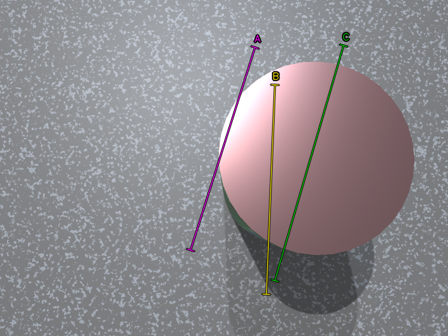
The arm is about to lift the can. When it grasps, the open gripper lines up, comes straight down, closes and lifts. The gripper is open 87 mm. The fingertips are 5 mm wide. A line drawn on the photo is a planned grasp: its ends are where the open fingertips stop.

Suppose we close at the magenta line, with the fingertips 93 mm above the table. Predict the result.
It slips out as the fingers close.
